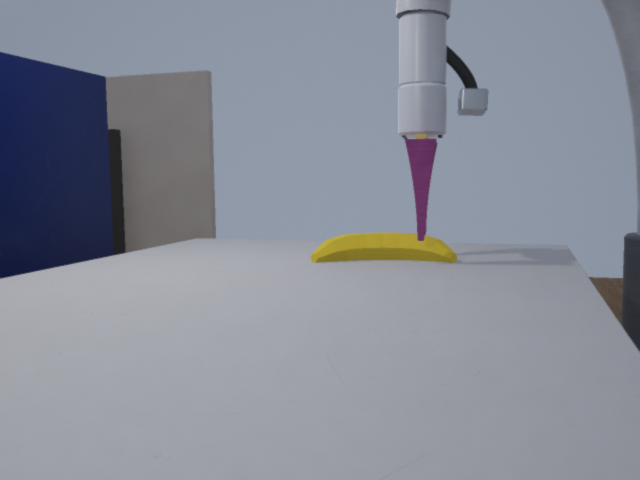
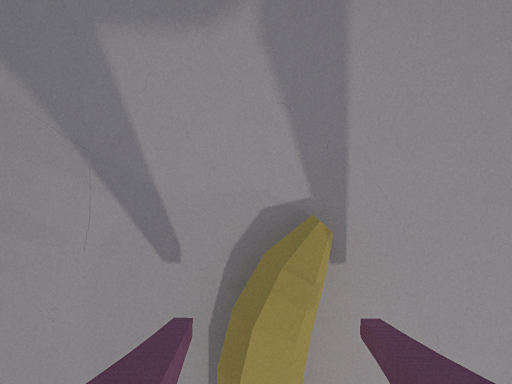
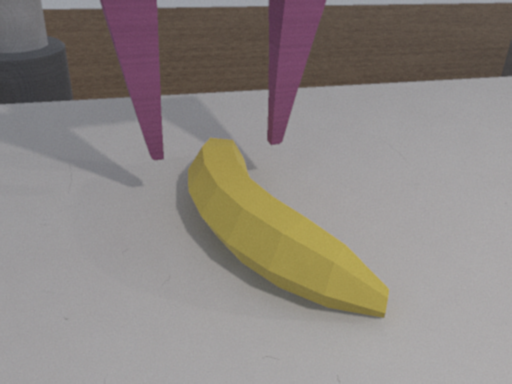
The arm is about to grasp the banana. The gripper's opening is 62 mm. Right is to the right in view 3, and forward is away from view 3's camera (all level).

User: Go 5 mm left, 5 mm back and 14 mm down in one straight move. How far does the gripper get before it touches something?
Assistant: All the way
